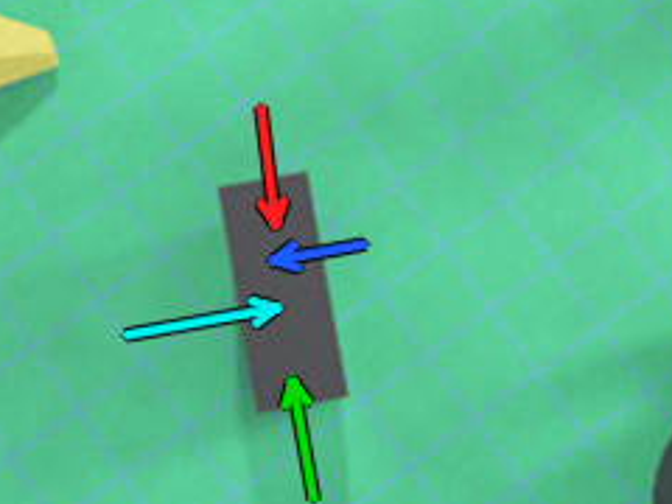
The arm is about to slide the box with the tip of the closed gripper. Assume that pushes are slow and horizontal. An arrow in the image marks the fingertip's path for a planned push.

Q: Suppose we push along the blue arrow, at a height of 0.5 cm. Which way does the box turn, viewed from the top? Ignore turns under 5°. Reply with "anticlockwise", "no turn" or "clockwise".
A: anticlockwise
